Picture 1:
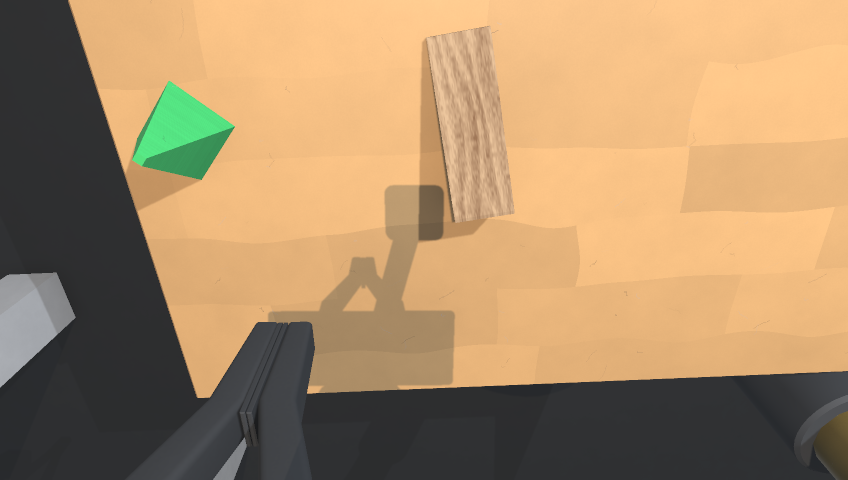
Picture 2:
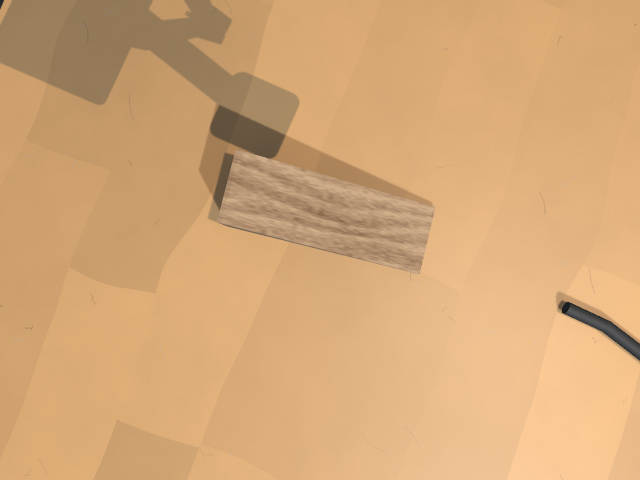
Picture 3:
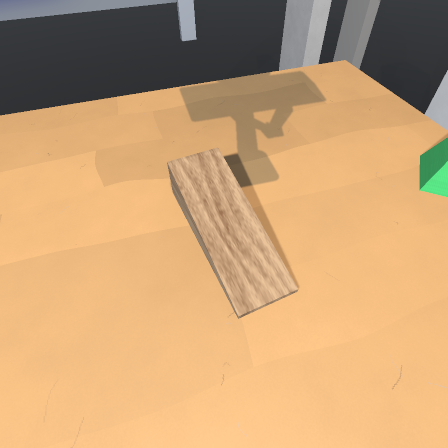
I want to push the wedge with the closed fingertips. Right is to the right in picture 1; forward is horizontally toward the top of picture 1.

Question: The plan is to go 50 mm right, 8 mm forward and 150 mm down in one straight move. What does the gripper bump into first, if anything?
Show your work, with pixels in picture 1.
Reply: Path of the gripper's tip: (285, 337) to (451, 144)
Height above the table: 199 mm to 49 mm
Nothing is in the way.
Answer: Nothing
